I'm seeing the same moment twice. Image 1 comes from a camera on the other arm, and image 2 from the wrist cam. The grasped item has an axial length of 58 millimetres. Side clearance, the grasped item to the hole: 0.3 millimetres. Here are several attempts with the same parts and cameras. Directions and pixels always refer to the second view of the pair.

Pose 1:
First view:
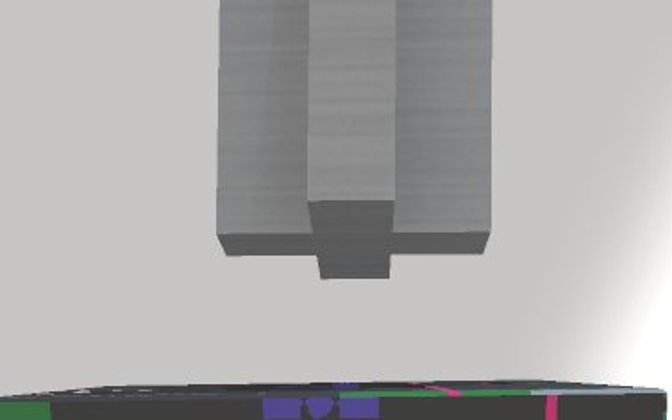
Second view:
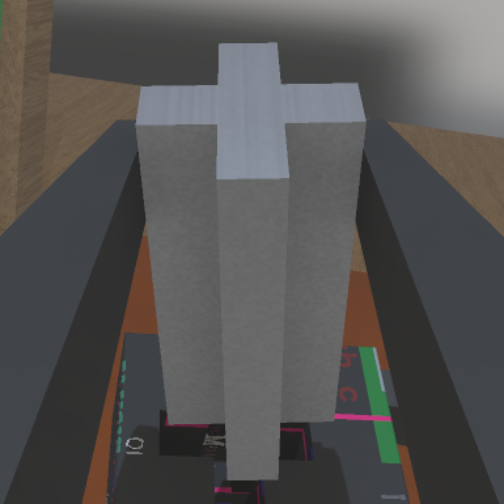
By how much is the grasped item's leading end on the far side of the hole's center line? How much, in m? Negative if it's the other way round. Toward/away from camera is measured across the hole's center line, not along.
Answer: -0.002

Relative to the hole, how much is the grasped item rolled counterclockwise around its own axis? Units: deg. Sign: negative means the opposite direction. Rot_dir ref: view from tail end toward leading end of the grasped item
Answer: -3

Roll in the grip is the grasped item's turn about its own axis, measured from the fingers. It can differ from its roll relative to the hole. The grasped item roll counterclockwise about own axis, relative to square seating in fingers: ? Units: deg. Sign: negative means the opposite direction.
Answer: 1
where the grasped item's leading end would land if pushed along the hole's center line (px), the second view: [236, 446]
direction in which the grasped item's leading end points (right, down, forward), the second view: [0.01, 0.80, 0.60]

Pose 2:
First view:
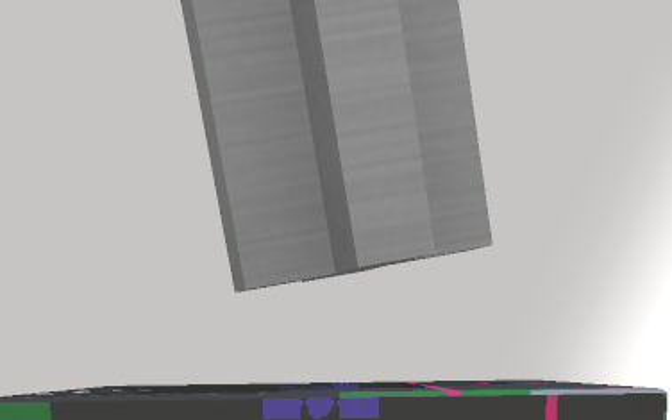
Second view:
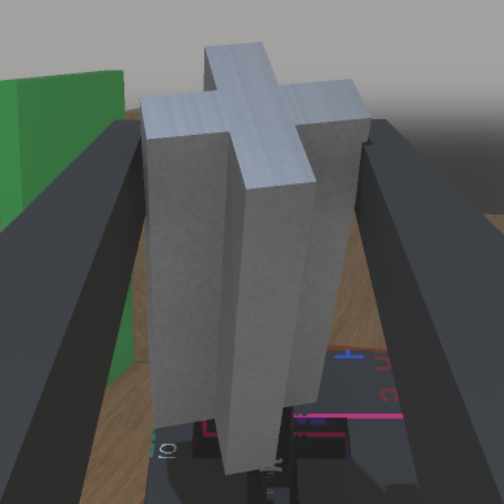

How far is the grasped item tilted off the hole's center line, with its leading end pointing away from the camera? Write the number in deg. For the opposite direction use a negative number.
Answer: 9

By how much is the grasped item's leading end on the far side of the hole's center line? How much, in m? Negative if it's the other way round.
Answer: -0.001

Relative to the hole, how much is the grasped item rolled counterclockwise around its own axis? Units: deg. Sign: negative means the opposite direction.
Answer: 12

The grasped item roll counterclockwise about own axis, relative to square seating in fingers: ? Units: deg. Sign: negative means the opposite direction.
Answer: 12
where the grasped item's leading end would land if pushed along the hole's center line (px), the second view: [234, 442]
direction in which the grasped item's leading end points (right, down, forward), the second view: [-0.05, 0.78, 0.63]

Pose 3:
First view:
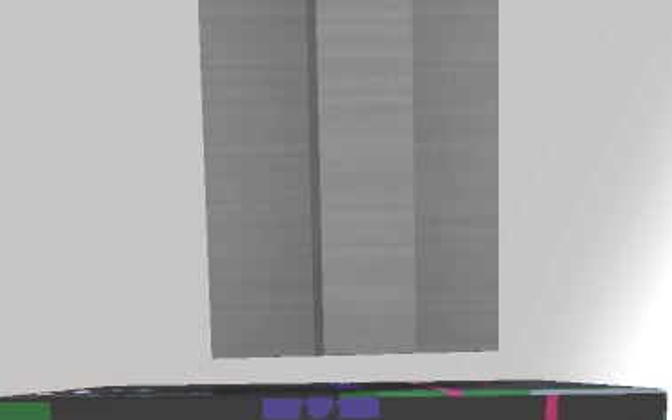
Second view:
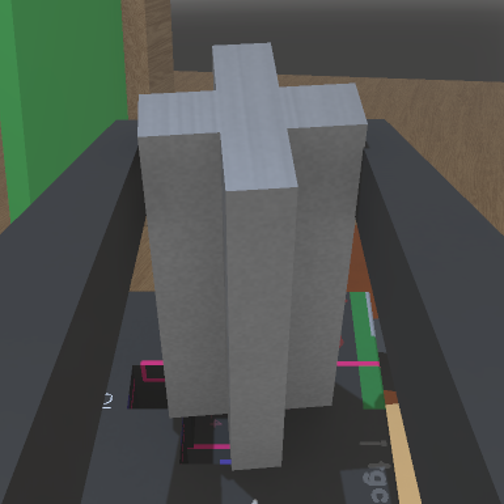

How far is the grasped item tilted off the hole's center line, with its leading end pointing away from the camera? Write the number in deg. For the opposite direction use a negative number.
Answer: 1

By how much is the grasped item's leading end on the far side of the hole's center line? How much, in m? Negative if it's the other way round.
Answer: -0.003

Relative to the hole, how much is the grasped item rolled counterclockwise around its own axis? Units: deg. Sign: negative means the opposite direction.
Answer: 5

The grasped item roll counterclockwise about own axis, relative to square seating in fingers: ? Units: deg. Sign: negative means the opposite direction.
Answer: 5
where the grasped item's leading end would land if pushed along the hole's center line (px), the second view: [249, 400]
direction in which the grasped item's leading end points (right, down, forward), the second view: [0.00, 0.77, 0.64]

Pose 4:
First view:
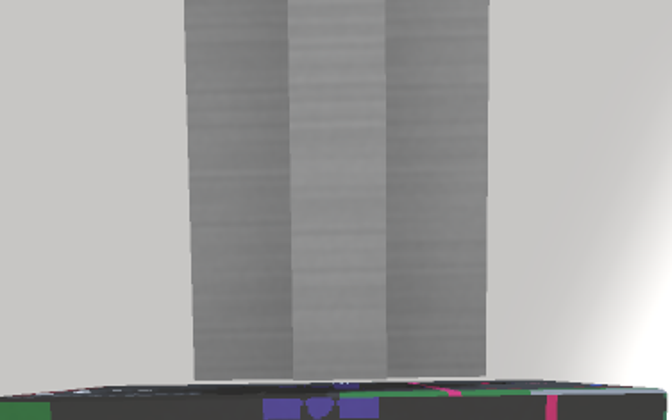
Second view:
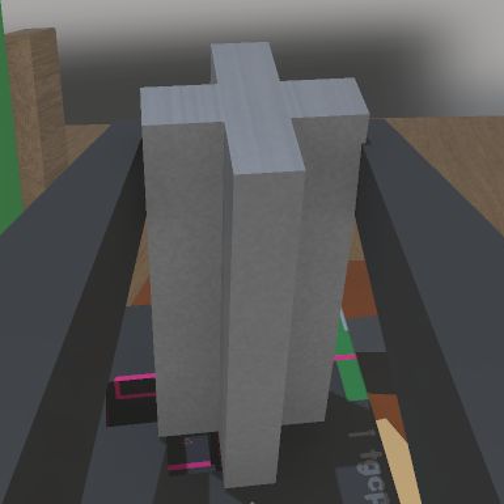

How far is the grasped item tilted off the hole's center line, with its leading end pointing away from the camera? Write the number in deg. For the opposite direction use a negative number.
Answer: 0

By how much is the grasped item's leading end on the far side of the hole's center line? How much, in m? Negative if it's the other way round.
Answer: -0.003

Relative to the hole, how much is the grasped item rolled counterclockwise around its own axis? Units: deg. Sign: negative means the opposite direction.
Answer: -1

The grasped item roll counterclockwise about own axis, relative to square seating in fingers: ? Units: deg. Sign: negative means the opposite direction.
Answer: 7
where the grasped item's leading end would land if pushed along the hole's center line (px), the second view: [239, 410]
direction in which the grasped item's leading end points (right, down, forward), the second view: [-0.03, 0.81, 0.58]
